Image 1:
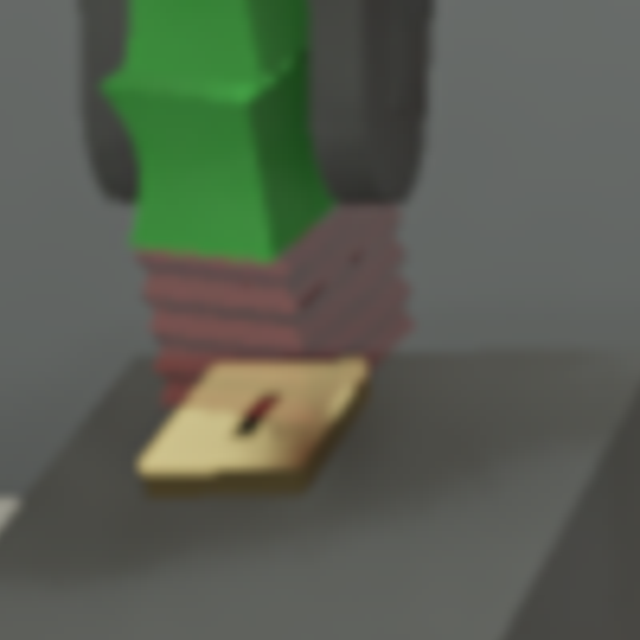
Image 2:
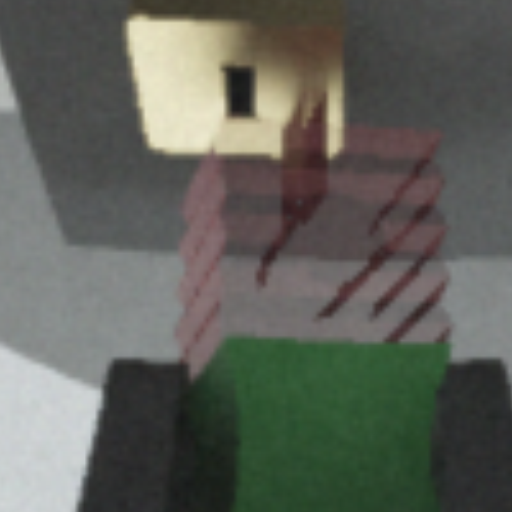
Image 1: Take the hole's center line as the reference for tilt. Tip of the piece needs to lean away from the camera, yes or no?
No

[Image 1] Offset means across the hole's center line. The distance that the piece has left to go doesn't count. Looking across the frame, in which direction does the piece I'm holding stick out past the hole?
To the right.

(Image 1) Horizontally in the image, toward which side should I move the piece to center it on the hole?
The left.

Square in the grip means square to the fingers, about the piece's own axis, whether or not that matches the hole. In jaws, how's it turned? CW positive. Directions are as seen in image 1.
+12°

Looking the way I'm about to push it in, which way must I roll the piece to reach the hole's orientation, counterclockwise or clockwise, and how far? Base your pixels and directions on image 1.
Counterclockwise, 12°.

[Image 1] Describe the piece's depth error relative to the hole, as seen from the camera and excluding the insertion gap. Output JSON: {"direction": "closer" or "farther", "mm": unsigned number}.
{"direction": "closer", "mm": 3.1}

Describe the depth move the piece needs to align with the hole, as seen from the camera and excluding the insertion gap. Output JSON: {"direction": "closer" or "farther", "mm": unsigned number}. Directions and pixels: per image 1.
{"direction": "farther", "mm": 3.1}
